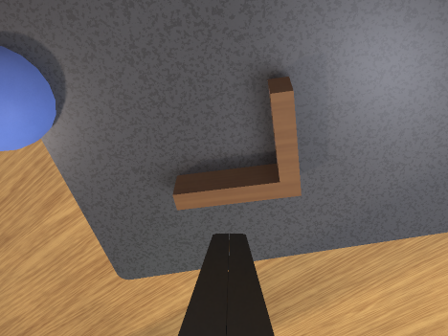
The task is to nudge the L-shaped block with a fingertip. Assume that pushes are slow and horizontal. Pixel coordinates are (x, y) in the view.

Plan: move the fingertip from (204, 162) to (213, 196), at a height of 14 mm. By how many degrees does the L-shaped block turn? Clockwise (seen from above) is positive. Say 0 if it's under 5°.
-15
